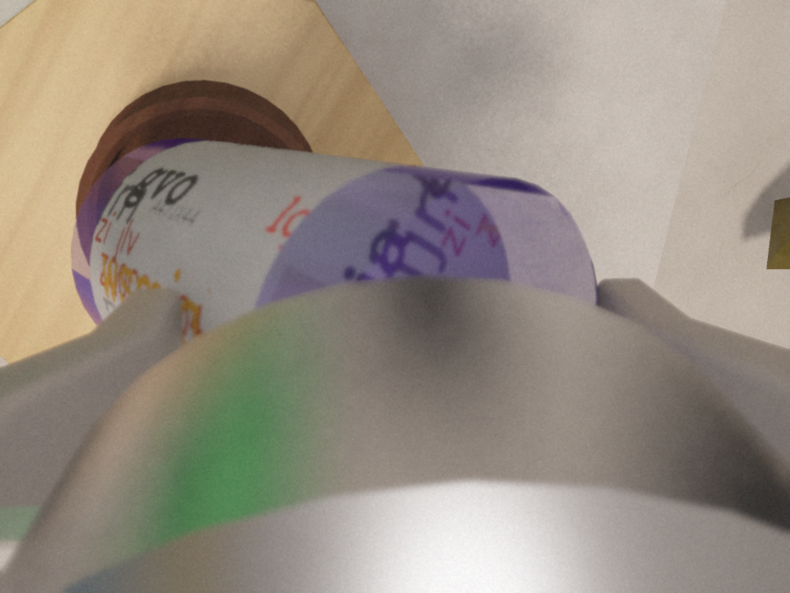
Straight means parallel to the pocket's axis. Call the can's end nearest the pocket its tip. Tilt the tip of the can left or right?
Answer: Right
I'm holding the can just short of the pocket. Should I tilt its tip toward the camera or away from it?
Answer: Toward the camera.
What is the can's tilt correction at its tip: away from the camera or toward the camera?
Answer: The tip needs 11.0° toward the camera.
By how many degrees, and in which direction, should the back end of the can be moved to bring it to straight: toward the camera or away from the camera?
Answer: 11.0°, away from the camera
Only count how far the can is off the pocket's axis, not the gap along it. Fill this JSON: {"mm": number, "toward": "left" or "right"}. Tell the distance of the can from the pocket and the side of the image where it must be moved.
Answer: {"mm": 4.8, "toward": "right"}
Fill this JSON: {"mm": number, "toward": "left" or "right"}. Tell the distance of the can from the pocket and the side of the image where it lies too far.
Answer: {"mm": 4.8, "toward": "left"}
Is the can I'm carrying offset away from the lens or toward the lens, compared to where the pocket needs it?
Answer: It's offset away from the lens.
